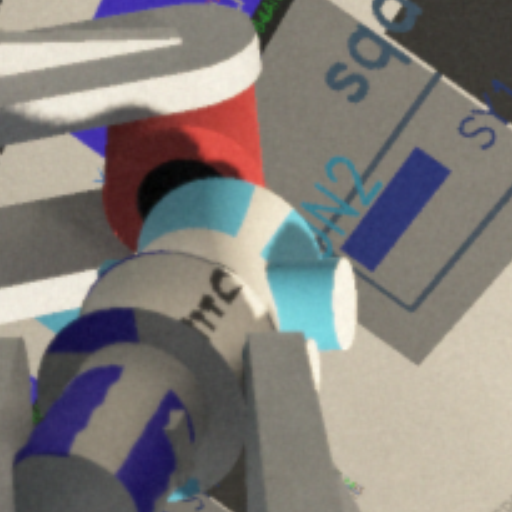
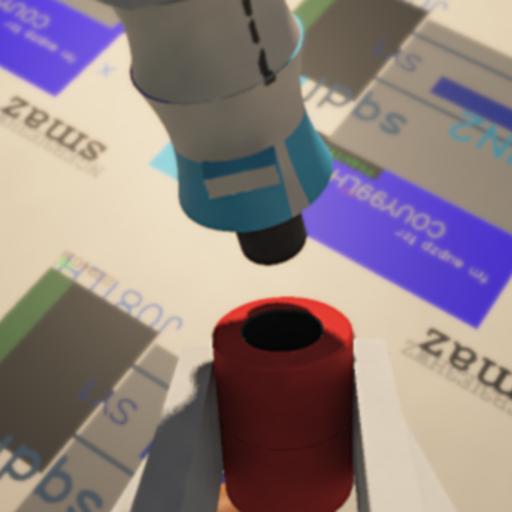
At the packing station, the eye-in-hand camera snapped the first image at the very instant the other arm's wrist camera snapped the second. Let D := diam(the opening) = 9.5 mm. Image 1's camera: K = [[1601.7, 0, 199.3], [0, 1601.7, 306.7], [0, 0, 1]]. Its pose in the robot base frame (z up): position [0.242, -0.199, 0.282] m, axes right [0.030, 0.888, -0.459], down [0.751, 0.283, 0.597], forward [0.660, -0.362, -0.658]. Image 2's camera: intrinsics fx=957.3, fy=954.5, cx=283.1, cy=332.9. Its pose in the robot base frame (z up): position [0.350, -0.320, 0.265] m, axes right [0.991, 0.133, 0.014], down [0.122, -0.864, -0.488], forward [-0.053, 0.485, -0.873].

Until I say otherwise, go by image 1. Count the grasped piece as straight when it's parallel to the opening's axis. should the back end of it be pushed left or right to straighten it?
right
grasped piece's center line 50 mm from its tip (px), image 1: (86, 489)
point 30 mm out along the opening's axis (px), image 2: (270, 81)
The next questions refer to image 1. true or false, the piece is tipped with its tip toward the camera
false
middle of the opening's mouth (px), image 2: (282, 329)
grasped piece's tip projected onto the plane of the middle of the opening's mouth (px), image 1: (252, 186)
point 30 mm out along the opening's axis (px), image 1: (187, 374)
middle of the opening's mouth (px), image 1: (183, 200)
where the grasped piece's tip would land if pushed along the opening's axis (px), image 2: (277, 299)
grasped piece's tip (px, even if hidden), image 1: (256, 226)
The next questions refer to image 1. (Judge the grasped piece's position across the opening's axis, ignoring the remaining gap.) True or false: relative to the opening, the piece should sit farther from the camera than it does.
True
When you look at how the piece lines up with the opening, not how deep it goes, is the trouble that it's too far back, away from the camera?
No
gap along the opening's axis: 7.9 mm
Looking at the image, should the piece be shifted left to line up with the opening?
Yes
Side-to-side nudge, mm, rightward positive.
-7.3 mm
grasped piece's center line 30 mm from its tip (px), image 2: (207, 24)
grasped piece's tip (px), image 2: (274, 243)
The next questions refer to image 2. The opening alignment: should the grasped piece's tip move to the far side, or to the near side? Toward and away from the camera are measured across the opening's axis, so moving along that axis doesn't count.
near side
